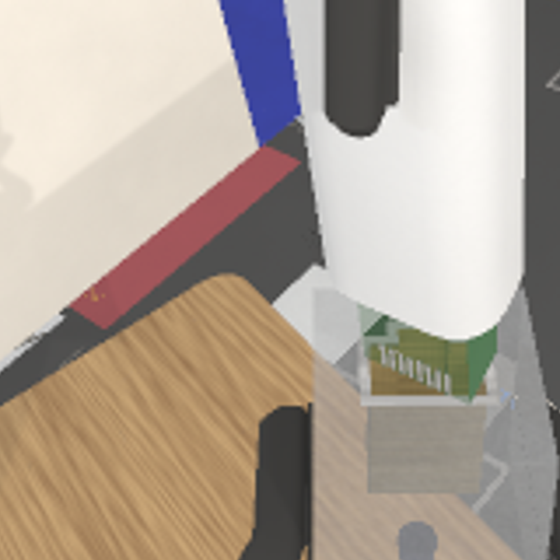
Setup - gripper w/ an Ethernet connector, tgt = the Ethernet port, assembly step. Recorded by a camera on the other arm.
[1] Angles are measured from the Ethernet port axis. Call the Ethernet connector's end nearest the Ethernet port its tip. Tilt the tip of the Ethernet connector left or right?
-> Left
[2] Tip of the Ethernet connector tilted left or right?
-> Right
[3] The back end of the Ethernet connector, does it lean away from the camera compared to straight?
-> No
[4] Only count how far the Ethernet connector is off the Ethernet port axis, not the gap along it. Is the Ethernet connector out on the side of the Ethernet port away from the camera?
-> No
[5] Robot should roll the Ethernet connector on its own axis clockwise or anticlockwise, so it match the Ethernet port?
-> anticlockwise
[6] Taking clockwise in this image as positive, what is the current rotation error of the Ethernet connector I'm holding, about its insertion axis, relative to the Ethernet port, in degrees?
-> +31°
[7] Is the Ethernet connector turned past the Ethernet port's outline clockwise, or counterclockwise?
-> clockwise
